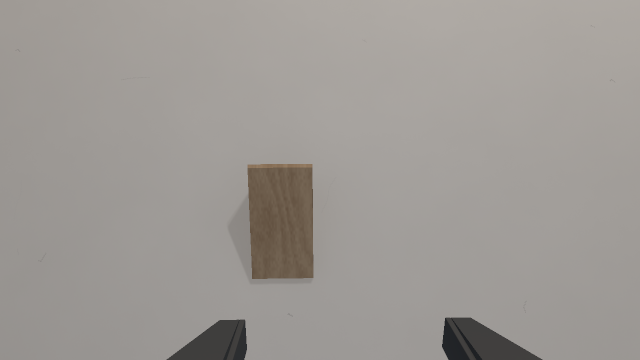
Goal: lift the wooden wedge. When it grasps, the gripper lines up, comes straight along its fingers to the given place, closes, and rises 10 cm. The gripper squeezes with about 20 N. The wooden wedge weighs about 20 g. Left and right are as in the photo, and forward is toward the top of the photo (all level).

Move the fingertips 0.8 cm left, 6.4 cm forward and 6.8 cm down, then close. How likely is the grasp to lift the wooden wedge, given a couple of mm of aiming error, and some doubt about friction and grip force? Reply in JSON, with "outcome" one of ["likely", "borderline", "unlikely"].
{"outcome": "unlikely"}
